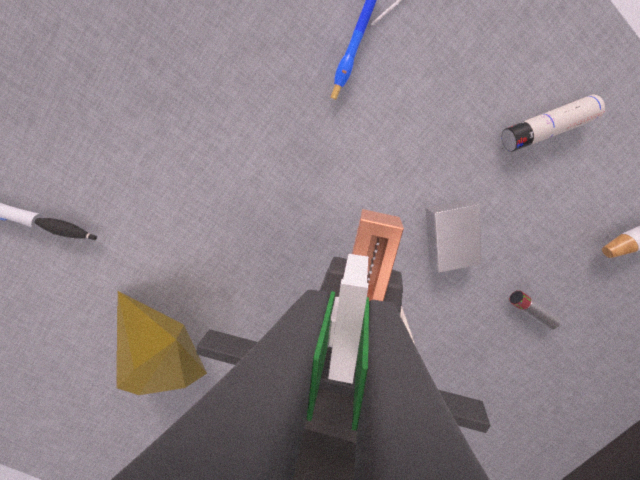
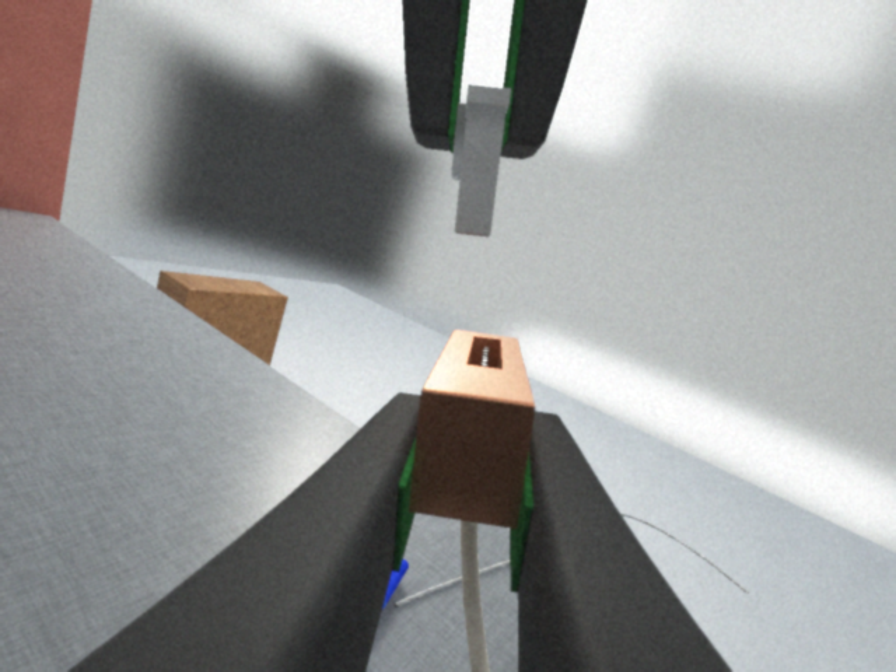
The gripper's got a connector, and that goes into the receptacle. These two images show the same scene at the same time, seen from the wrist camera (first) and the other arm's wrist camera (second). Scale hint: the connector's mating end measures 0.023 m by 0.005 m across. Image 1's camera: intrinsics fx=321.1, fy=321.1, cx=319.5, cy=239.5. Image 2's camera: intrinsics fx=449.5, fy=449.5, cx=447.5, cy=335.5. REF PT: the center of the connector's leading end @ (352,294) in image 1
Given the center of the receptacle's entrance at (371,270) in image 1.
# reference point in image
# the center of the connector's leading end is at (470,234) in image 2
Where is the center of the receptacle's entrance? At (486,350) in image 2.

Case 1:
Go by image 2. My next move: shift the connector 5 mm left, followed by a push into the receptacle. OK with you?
Not yet. That move goes the wrong way. Tilt the connector's back end 3° away from the camera, pivoting on its leading end. Turn it 5° clockwise, as seen from its back end. Move the connector 5 mm right. Then slide it straight in.

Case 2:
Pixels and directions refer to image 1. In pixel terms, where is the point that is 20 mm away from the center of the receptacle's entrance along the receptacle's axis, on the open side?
(371,299)

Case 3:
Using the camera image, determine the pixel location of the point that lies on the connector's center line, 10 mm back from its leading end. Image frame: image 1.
(349,314)

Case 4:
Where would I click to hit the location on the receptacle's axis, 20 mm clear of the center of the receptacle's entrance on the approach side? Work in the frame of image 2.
(501,230)

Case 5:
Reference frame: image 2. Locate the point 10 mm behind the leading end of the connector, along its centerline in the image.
(477,169)

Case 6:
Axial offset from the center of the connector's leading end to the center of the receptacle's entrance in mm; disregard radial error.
19 mm

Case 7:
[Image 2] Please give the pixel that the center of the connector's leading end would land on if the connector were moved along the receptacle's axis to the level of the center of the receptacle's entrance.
(457,346)

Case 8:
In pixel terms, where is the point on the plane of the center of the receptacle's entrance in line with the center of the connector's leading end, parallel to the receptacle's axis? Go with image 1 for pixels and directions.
(356,268)

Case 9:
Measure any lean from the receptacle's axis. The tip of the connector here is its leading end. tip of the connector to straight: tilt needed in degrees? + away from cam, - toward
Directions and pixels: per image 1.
+3°

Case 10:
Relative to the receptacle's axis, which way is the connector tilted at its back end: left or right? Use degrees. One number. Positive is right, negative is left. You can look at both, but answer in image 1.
0

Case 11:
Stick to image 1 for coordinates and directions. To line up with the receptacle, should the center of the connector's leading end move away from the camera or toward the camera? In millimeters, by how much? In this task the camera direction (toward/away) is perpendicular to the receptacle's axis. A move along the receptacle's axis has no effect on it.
0 mm
